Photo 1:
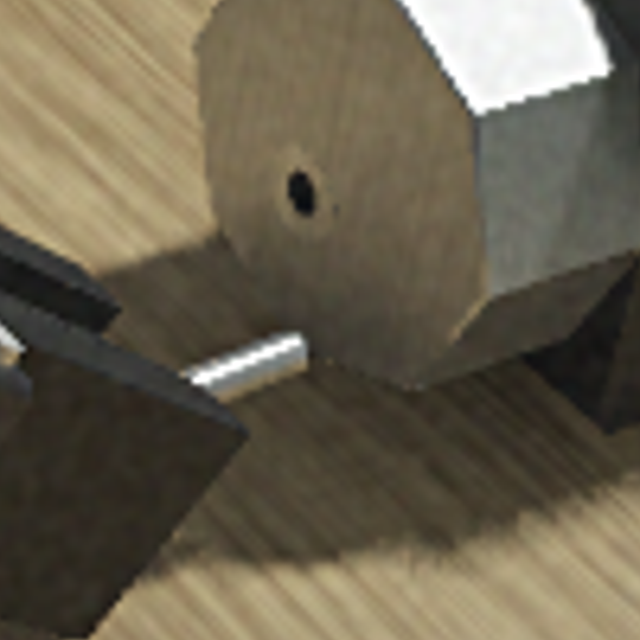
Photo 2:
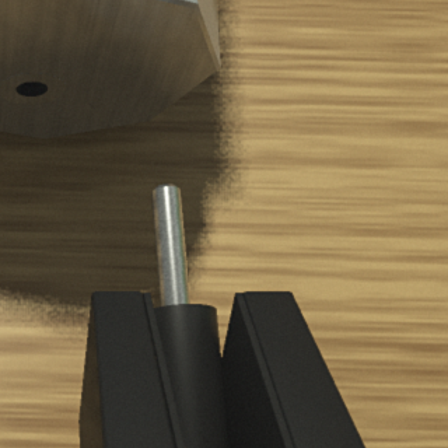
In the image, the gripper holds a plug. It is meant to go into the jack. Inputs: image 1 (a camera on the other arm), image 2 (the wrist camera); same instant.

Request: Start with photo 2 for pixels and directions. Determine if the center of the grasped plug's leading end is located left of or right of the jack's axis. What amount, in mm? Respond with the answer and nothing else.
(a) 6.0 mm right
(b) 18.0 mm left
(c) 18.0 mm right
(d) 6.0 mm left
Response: c
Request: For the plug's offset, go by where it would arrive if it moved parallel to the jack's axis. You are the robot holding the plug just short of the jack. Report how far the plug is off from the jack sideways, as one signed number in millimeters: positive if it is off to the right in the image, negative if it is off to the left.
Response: +18.0 mm
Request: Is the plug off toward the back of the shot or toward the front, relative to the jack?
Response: Toward the back
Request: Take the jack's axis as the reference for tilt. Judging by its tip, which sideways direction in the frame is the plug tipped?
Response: Left
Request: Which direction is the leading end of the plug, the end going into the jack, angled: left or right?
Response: left
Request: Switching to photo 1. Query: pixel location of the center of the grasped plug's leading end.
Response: (297, 350)
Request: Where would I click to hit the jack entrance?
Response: (302, 193)
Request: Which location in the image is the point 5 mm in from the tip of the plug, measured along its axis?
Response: (253, 367)
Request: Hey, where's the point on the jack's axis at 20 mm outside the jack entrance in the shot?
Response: (128, 247)
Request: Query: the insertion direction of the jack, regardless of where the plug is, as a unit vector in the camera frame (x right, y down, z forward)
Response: [0.88, -0.25, 0.40]
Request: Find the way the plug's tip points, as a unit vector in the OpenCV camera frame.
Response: [0.86, -0.29, 0.42]
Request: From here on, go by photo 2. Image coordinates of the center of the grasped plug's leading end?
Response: (165, 187)
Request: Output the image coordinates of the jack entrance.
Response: (31, 88)
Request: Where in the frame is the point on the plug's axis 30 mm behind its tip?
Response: (183, 401)
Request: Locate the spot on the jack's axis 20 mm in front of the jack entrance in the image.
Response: (33, 224)
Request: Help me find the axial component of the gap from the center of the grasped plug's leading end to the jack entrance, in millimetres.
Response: 14.3 mm
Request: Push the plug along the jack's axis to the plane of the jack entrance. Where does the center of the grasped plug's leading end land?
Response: (161, 91)
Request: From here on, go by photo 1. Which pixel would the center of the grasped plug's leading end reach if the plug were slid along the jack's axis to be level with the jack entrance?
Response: (424, 307)
